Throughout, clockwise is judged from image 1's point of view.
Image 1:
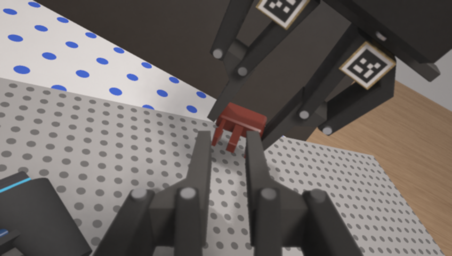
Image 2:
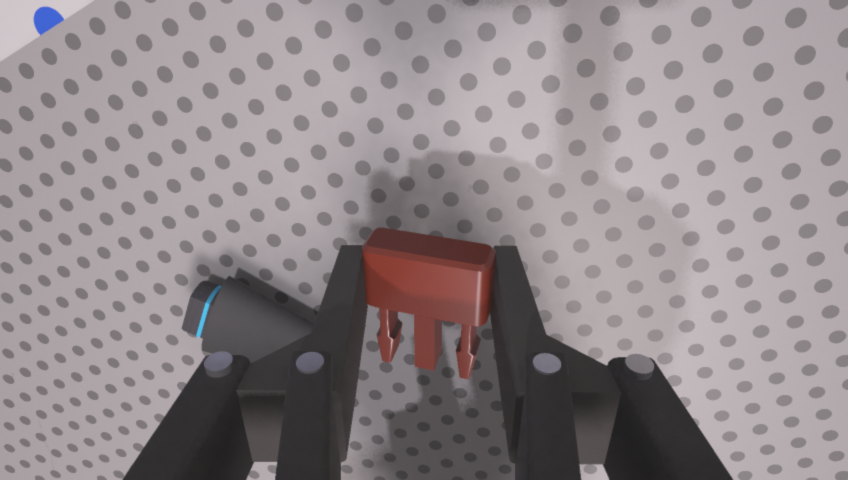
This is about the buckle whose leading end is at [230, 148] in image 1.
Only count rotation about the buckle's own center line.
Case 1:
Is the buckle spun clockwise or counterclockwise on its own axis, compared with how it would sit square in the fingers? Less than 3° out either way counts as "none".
Counterclockwise
